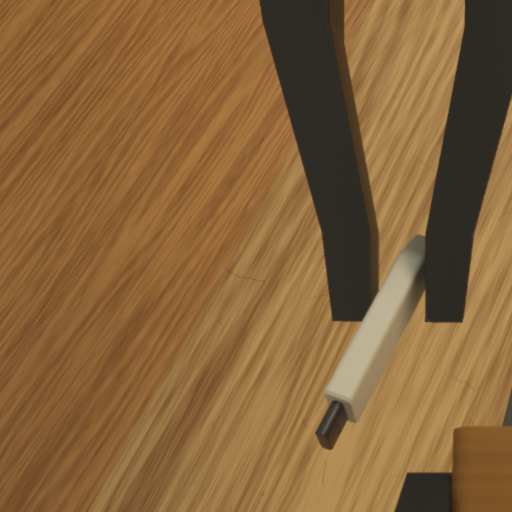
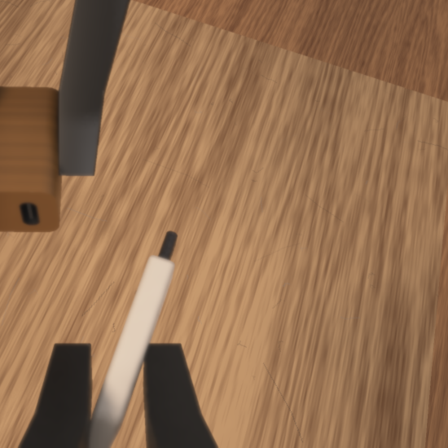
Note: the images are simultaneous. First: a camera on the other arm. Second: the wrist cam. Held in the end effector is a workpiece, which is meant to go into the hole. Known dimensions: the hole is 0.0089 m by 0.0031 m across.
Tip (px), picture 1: [323, 442]
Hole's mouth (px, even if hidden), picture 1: [489, 437]
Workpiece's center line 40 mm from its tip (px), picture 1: [412, 272]
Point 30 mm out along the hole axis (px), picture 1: [491, 279]
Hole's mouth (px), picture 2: [29, 214]
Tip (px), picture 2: [171, 237]
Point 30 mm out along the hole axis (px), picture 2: [18, 355]
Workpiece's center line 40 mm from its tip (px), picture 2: [108, 416]
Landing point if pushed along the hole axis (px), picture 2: [171, 234]
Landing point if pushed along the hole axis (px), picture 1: [322, 447]

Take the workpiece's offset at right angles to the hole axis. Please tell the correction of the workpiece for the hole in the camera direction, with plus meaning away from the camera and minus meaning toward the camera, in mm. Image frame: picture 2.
-8.2 mm

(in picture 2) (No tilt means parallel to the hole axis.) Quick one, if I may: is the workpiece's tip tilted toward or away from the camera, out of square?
Toward

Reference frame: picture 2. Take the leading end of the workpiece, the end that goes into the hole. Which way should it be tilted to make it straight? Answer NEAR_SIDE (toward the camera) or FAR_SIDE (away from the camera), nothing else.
FAR_SIDE

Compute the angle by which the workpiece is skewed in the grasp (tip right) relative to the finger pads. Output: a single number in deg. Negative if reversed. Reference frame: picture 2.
20

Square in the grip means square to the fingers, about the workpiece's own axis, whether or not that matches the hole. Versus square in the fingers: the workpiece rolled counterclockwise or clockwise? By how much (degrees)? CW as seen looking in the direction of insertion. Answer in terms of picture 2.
Counterclockwise, 1°

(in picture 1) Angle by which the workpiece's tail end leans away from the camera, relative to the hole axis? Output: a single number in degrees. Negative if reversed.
6

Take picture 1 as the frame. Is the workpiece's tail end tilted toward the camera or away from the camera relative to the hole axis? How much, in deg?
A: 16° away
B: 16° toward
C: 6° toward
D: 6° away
D
